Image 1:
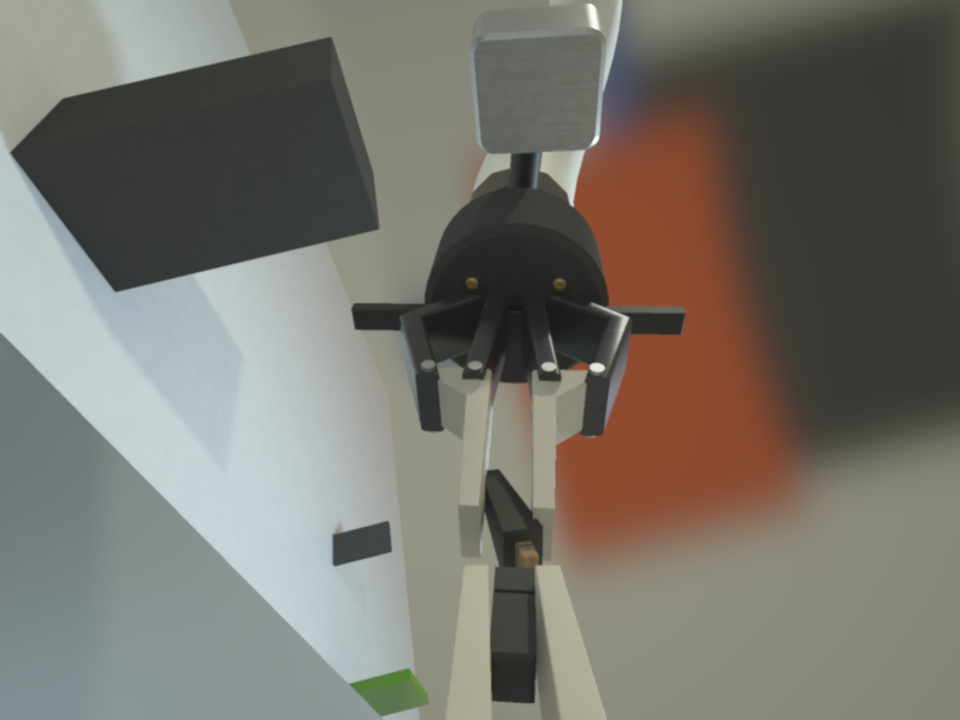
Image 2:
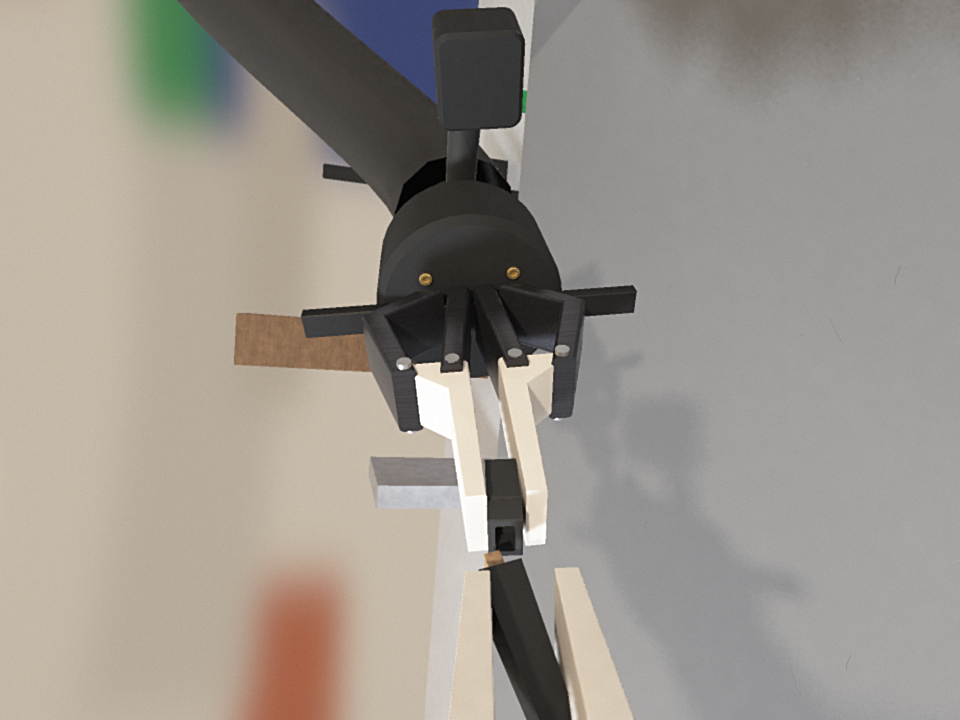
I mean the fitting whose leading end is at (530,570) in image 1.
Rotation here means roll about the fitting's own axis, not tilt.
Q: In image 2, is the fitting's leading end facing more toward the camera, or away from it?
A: away
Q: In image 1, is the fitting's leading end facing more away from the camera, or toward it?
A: toward
